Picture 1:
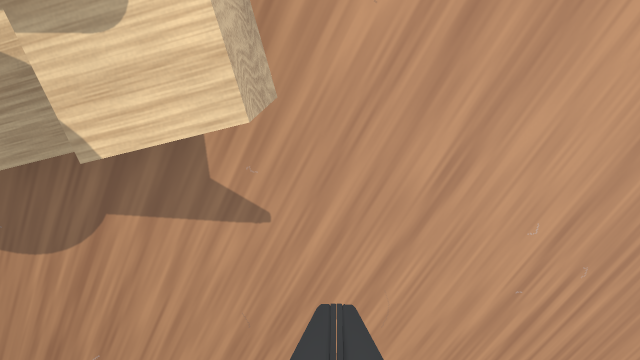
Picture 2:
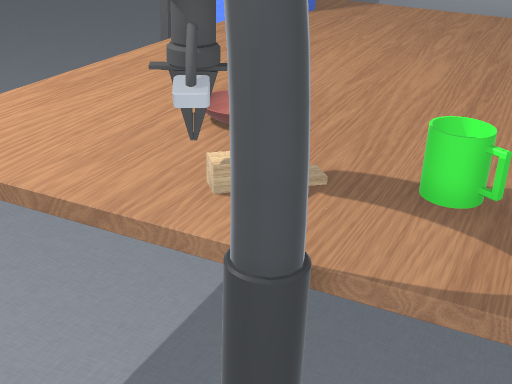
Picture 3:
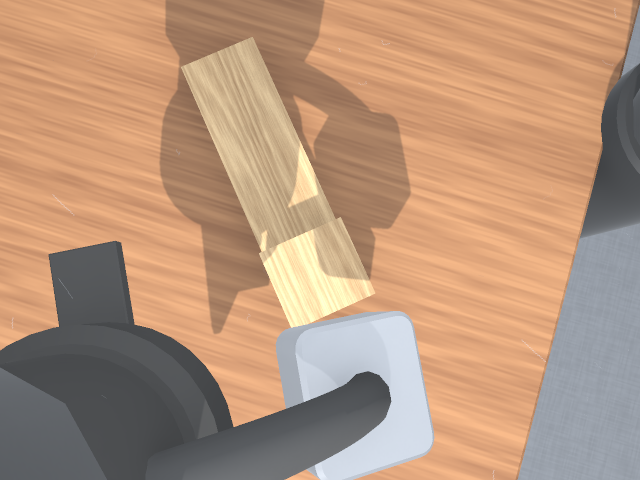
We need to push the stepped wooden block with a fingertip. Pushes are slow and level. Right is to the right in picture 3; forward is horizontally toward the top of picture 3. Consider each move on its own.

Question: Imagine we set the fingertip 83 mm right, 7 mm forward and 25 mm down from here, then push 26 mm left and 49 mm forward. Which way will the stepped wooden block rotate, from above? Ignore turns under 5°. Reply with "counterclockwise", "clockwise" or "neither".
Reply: neither

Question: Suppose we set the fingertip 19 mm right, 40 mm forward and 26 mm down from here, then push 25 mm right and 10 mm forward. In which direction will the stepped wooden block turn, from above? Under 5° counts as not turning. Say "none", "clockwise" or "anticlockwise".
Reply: anticlockwise

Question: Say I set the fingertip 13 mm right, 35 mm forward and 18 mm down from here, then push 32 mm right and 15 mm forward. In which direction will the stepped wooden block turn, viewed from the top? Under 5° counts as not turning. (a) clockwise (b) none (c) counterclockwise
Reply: c

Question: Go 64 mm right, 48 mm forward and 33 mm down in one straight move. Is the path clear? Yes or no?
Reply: No

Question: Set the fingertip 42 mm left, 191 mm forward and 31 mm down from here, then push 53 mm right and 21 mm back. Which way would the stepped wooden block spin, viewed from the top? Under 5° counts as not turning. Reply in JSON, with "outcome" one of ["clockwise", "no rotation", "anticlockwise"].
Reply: {"outcome": "clockwise"}

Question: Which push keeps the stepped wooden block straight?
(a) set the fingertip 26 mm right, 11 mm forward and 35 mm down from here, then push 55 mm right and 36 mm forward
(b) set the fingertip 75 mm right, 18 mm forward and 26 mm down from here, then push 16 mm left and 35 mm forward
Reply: (b)

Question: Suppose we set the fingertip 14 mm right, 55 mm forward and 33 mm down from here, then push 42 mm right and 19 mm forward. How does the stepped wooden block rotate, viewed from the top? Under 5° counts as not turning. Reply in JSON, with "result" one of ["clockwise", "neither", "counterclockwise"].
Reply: {"result": "counterclockwise"}

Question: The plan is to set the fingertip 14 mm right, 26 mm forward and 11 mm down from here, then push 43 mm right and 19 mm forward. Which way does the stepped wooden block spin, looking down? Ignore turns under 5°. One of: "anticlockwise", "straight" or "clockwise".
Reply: anticlockwise

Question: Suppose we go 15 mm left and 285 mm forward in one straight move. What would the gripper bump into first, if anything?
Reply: Nothing

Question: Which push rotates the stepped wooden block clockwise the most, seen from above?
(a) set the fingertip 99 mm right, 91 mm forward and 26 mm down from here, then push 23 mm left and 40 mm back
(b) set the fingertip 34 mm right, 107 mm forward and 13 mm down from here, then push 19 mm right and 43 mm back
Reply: (a)

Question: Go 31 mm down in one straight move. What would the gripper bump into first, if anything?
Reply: Nothing

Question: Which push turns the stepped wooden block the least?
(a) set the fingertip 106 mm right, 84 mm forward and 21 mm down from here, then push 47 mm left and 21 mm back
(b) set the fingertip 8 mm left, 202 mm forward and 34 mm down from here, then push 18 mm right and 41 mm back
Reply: (b)
